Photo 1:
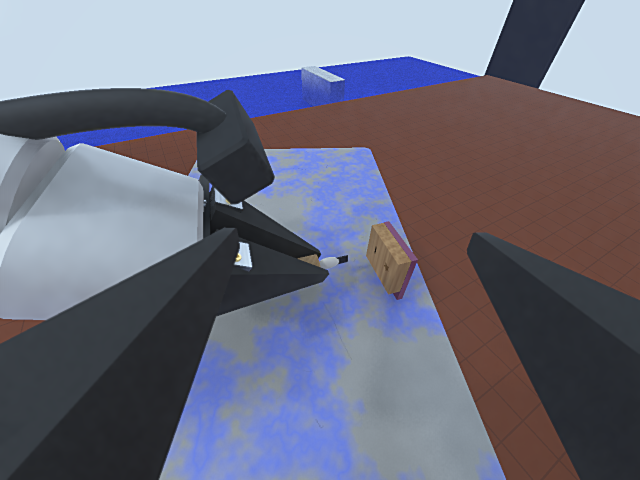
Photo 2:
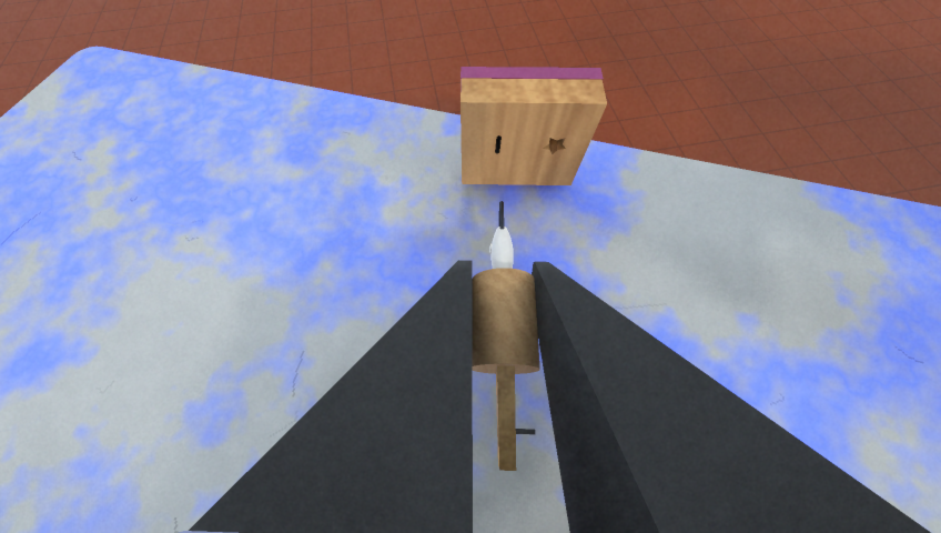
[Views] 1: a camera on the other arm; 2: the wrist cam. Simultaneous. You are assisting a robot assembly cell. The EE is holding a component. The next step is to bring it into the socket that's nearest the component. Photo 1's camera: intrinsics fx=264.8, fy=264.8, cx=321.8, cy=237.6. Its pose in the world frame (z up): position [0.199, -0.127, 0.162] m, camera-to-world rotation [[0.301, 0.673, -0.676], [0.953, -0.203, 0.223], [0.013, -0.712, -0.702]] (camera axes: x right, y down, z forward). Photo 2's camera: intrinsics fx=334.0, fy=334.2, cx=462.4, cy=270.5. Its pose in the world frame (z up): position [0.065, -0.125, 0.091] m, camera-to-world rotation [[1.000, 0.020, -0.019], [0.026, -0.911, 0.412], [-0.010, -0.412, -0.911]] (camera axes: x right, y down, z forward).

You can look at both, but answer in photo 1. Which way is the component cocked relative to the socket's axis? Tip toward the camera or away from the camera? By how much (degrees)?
0 degrees

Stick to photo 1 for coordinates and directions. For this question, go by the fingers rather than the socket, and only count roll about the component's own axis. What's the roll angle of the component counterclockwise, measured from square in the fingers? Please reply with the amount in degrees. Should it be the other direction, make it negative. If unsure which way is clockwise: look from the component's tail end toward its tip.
3

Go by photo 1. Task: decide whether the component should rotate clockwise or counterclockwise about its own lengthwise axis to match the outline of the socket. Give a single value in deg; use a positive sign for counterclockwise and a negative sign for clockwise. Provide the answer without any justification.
-3

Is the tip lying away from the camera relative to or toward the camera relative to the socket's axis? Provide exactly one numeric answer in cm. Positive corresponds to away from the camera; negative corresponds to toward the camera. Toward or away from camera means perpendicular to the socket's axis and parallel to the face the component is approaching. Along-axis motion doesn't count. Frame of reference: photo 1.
0.1

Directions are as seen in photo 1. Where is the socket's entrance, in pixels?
(375, 250)

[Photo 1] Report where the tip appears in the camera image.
(347, 258)

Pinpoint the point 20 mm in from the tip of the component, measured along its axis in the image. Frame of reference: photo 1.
(323, 264)

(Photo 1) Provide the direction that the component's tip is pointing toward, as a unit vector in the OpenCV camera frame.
[0.95, -0.20, 0.22]

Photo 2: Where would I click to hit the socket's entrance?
(498, 144)

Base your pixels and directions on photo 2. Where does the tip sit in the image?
(501, 208)

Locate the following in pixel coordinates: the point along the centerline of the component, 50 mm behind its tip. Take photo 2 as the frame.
(504, 377)

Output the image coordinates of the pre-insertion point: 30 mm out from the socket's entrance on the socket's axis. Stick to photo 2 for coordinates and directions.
(499, 221)

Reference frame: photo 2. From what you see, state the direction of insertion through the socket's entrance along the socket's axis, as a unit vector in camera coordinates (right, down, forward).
[0.03, -0.91, 0.41]

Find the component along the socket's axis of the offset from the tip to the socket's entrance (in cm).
2.4 cm

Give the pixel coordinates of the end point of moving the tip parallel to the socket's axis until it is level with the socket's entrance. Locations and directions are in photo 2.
(499, 148)

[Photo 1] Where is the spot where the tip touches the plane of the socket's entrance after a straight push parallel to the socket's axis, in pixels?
(375, 251)

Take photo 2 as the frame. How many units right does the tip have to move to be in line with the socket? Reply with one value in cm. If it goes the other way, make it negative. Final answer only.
0.0
